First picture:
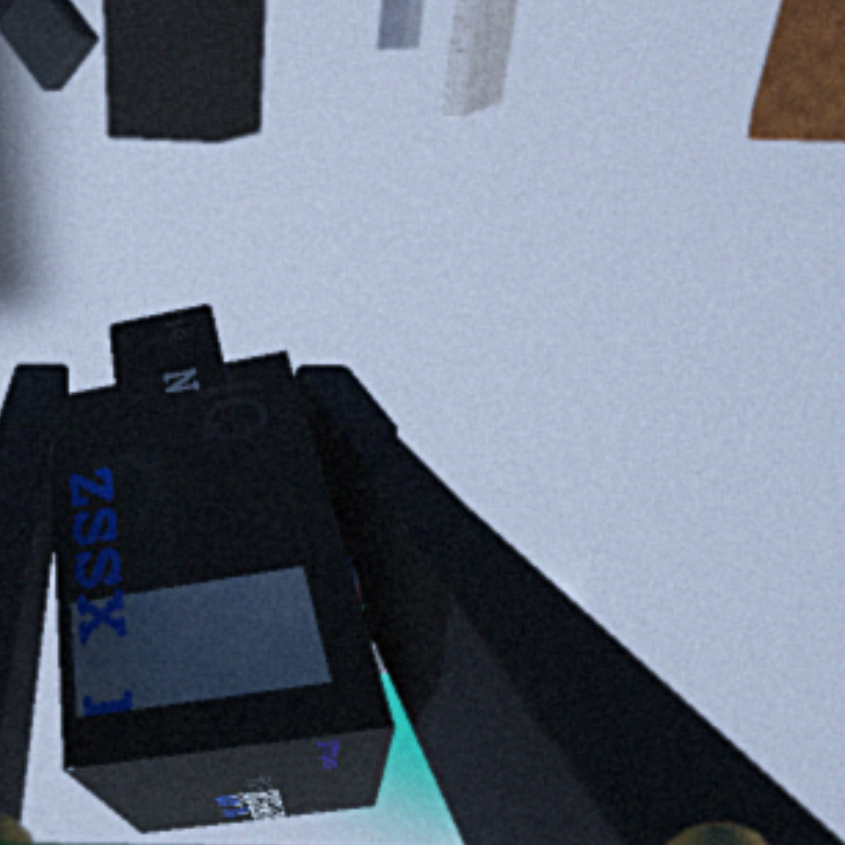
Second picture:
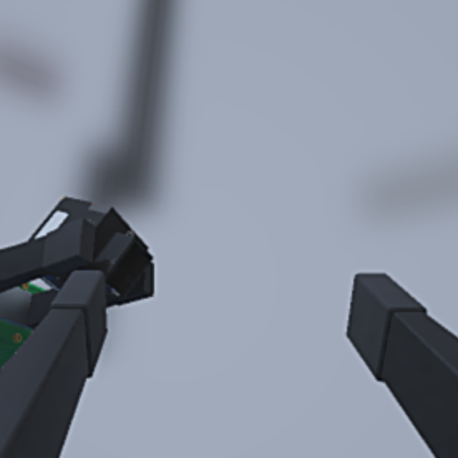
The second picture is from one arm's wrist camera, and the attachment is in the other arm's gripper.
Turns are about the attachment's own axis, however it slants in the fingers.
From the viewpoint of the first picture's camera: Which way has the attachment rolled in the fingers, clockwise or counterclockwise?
counterclockwise

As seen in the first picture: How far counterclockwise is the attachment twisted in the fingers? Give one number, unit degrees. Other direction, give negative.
12.7
